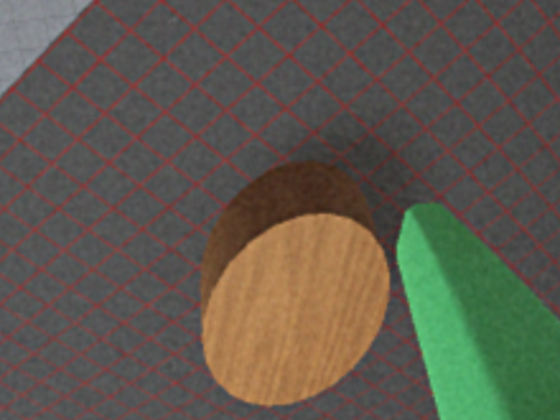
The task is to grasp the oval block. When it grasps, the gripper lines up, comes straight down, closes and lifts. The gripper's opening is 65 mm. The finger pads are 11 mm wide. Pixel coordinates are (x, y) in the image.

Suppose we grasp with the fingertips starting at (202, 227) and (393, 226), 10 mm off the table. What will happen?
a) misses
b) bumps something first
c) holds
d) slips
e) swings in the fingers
c
